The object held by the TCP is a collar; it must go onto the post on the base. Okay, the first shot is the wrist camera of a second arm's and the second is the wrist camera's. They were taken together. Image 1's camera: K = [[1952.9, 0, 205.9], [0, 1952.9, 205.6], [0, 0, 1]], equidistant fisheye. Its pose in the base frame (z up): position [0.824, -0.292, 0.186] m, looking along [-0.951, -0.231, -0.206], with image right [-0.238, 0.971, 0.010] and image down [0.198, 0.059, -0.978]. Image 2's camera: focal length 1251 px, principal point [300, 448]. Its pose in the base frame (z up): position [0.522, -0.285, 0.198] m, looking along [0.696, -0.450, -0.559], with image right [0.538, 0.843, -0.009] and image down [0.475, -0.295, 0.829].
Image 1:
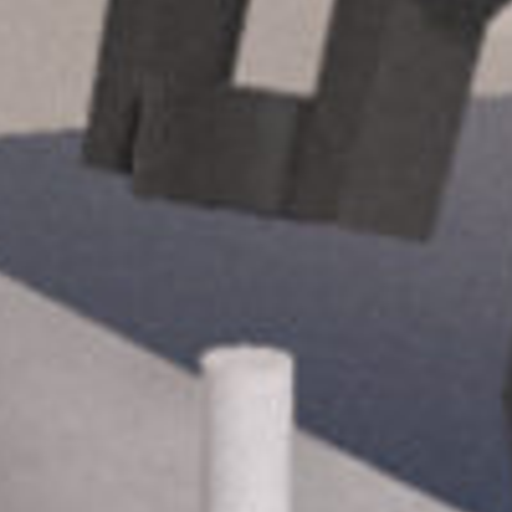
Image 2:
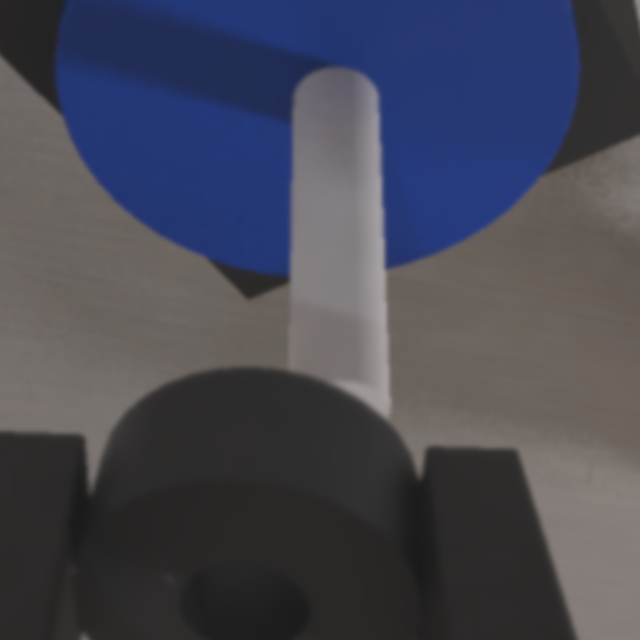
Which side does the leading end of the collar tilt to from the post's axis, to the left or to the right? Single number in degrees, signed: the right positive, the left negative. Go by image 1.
-8
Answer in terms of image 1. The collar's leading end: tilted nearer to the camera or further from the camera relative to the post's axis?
Nearer
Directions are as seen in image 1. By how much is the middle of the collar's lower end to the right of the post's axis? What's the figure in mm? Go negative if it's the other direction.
0
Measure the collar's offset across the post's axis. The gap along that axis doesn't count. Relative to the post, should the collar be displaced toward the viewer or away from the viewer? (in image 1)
Toward the viewer
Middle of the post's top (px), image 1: [246, 359]
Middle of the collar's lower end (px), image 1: [250, 214]
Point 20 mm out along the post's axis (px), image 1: [249, 189]
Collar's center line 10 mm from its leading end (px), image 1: [262, 132]
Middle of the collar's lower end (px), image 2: [259, 491]
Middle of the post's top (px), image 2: [339, 411]
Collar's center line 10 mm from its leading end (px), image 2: [249, 571]
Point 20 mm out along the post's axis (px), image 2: [340, 582]
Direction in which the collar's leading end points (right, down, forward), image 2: [0.07, -0.66, 0.75]
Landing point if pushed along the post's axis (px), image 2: [263, 364]
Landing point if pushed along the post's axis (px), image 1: [248, 333]
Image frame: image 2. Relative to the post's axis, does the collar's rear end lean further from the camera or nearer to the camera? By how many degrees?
Nearer, 14°
